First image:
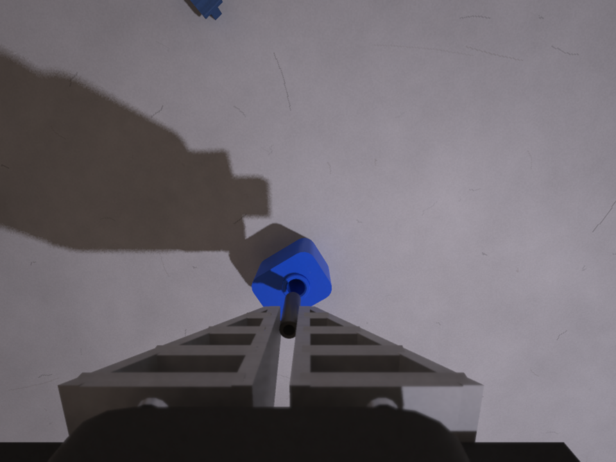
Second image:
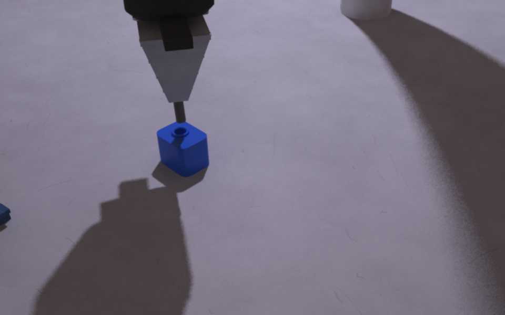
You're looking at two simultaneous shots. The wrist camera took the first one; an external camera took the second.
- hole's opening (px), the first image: [295, 288]
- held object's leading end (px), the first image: [292, 299]
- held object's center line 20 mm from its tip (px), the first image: [289, 325]
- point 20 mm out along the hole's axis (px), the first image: [293, 312]
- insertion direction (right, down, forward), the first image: [0.00, -0.24, 0.97]
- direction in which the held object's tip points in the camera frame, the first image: [0.00, -0.21, 0.98]
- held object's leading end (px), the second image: [181, 120]
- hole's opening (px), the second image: [180, 130]
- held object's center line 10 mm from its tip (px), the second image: [178, 106]
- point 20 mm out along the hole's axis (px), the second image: [176, 102]
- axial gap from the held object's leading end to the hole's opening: 8 mm
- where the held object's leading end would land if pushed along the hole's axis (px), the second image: [182, 131]
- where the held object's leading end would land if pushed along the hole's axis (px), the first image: [293, 291]

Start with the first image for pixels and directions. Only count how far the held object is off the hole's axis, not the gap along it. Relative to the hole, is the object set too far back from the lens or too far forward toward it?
Too far back from the lens, 1 mm.
